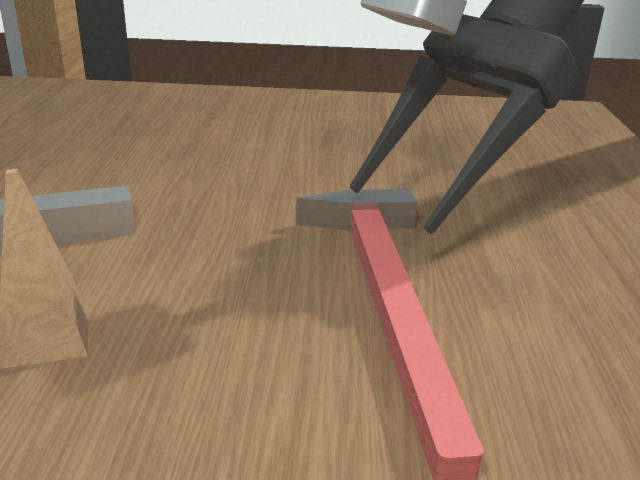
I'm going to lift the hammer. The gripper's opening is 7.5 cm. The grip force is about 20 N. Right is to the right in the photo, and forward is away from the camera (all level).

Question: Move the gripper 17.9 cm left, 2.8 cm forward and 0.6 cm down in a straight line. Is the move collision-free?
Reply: Yes.
